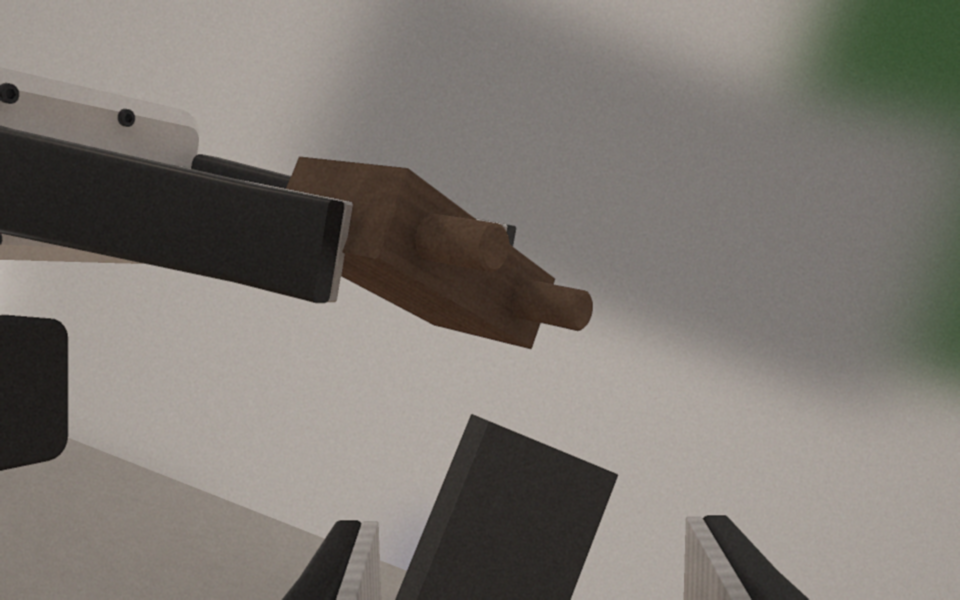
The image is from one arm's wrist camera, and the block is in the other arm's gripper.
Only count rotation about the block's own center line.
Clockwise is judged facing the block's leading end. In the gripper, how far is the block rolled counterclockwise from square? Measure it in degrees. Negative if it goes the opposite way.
-18
